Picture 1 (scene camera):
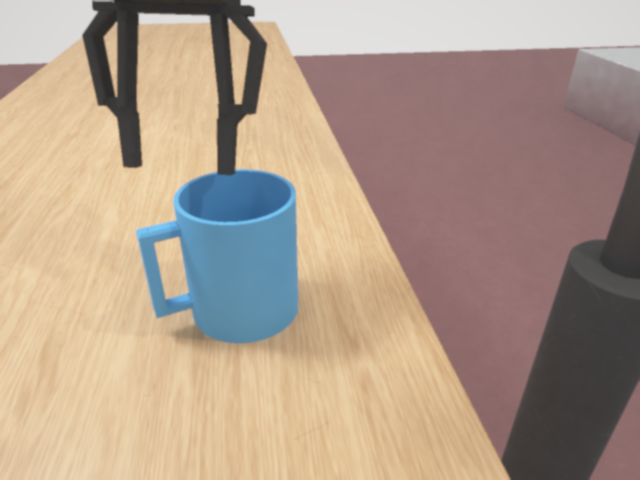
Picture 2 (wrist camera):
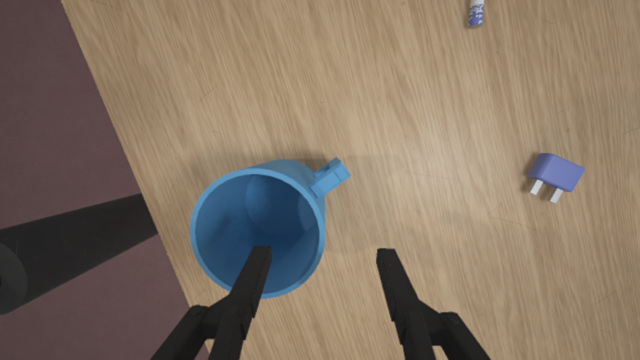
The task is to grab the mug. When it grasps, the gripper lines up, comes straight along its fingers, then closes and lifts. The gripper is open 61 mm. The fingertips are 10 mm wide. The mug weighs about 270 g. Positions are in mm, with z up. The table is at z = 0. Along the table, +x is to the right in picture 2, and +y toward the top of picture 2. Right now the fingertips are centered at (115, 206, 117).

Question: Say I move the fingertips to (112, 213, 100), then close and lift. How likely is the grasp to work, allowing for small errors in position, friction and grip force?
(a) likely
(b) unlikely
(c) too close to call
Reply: a

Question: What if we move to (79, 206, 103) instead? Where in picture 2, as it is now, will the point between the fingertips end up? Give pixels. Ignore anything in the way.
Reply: (268, 244)

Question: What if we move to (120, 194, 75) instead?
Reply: (331, 244)
